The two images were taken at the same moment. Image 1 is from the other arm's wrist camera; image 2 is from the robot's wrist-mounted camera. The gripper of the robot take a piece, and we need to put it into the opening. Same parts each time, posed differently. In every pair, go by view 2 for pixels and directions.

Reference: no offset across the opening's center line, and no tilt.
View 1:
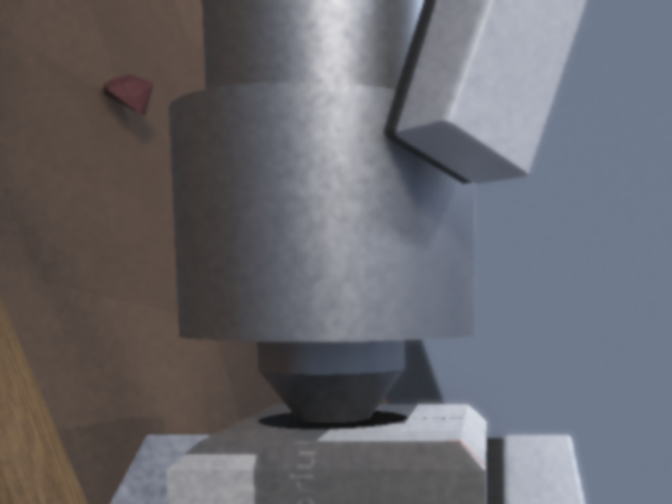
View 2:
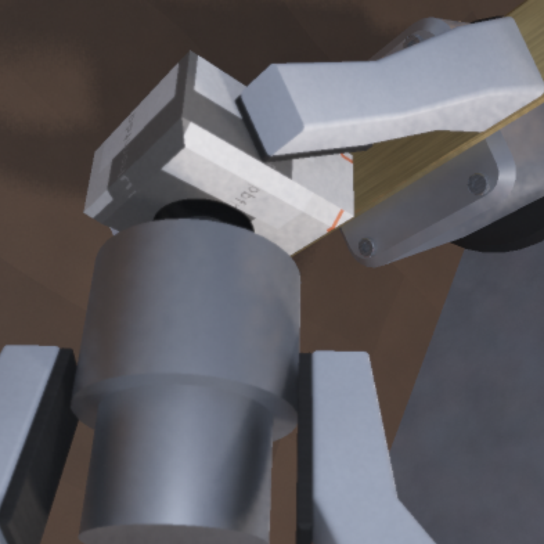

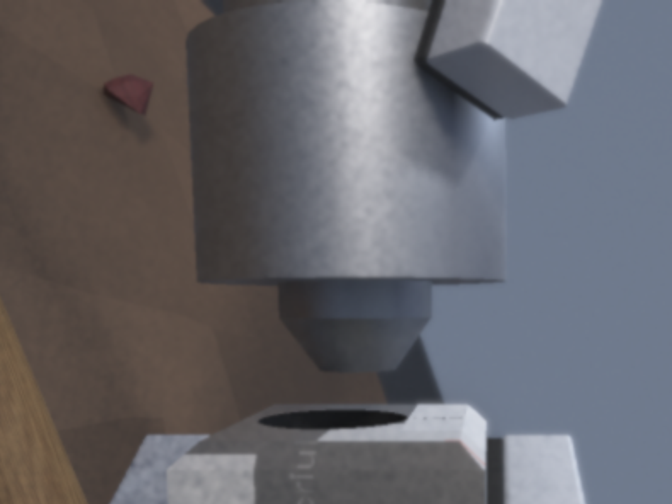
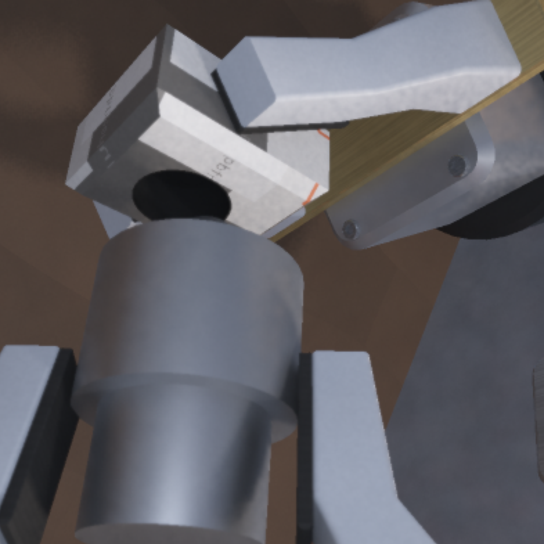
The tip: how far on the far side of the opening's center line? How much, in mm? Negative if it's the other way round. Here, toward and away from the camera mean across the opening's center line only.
-1.2

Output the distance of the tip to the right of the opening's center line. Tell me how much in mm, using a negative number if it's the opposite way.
5.0
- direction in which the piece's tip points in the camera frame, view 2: [0.04, -0.89, 0.45]
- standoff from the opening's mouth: 6.1 mm

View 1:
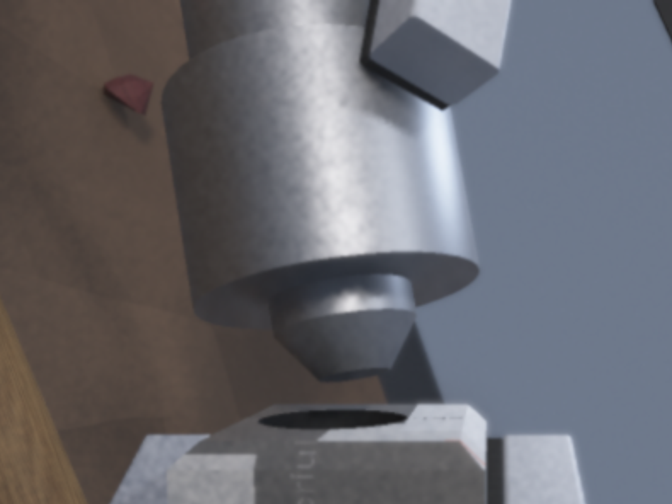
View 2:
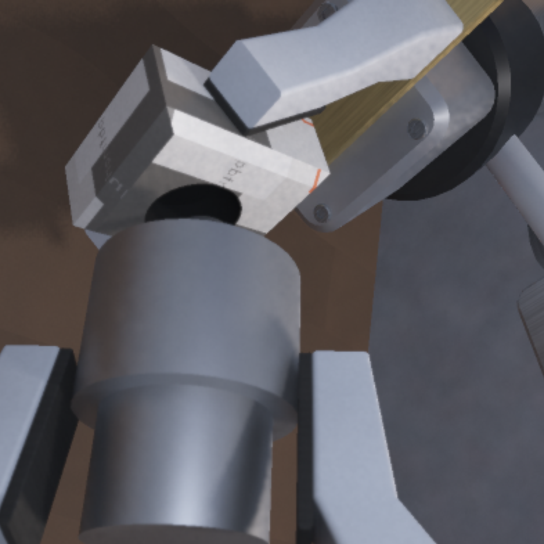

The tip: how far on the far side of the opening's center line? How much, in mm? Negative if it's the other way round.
-2.3

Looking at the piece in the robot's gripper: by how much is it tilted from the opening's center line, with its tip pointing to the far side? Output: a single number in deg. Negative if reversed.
0

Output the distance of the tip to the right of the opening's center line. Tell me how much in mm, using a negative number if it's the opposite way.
1.1
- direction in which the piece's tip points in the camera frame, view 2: [0.01, -0.89, 0.45]
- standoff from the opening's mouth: 5.1 mm

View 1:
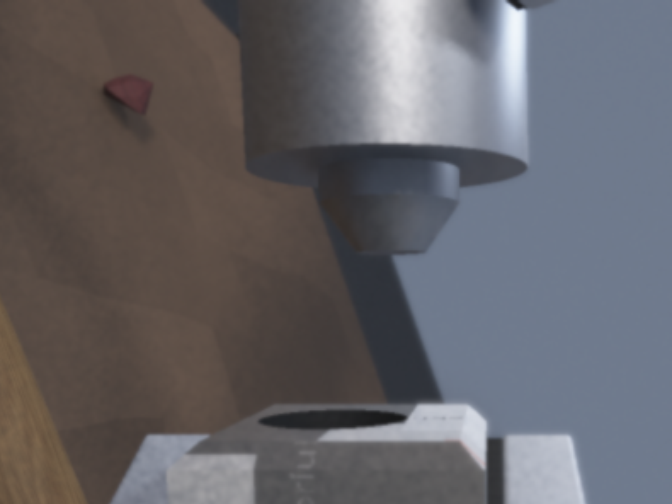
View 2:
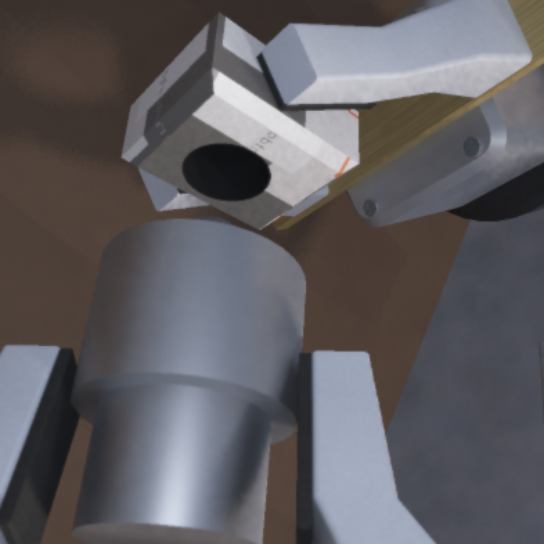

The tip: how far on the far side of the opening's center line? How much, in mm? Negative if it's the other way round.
-8.7

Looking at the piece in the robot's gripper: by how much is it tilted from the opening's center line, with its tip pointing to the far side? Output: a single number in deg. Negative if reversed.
0

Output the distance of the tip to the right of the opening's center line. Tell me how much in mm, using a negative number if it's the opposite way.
-1.7
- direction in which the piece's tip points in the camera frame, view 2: [0.06, -0.89, 0.45]
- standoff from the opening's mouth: 19.7 mm

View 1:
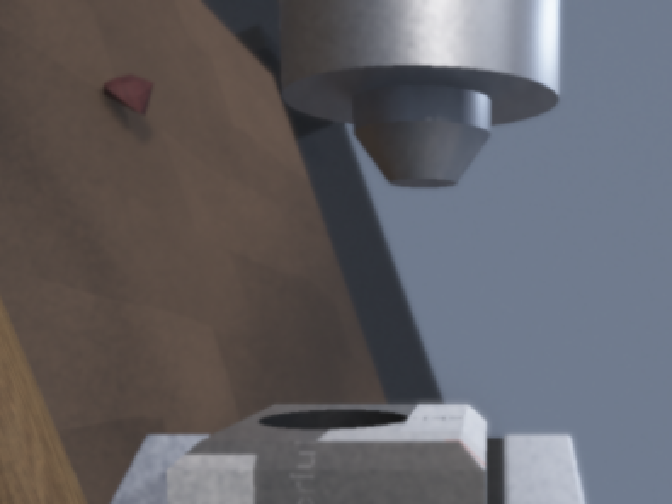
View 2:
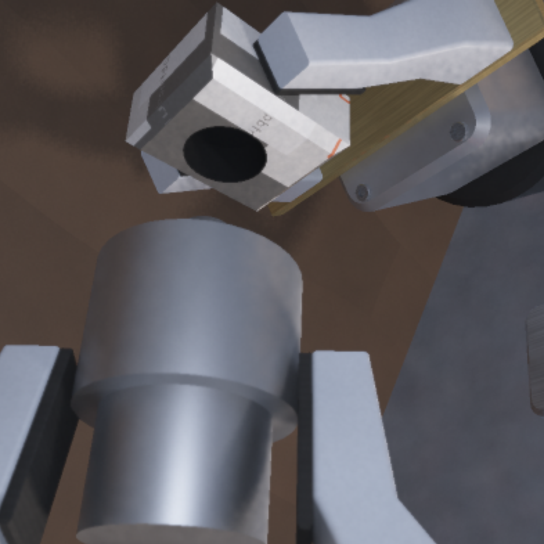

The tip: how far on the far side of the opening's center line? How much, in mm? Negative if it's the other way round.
-13.4

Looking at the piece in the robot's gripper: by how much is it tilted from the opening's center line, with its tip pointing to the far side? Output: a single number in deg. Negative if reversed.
0

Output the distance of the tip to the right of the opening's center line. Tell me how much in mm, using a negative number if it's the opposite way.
-2.3
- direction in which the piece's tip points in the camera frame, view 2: [0.03, -0.89, 0.45]
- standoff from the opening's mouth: 28.4 mm

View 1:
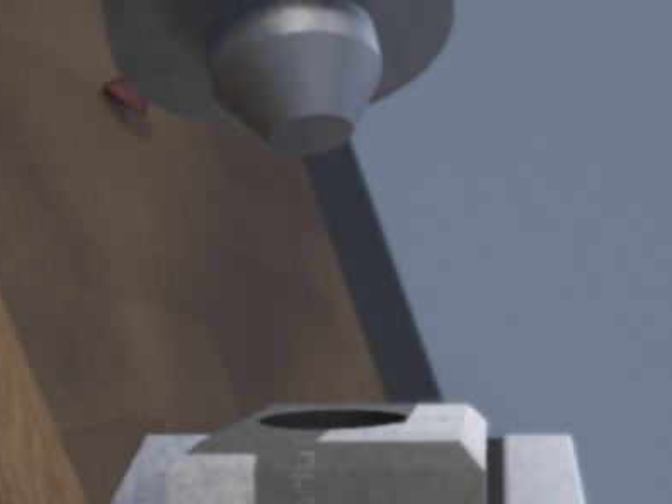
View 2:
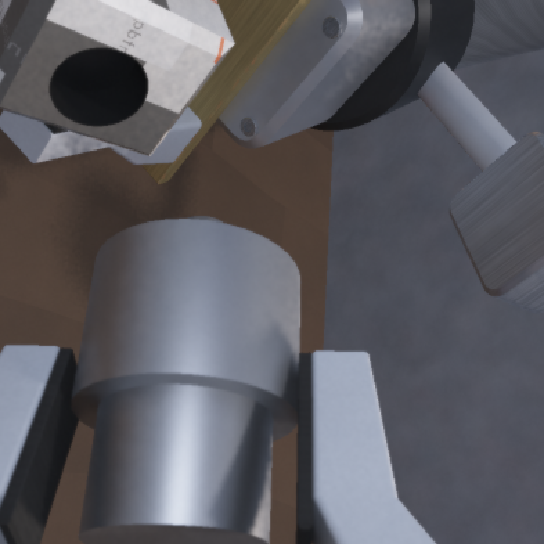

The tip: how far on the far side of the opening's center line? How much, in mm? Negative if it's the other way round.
8.2

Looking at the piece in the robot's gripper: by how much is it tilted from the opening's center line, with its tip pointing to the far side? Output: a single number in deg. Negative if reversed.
-1

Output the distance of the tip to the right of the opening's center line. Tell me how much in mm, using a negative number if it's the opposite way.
10.1
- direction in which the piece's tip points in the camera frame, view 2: [0.01, -0.89, 0.45]
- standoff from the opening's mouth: 30.2 mm
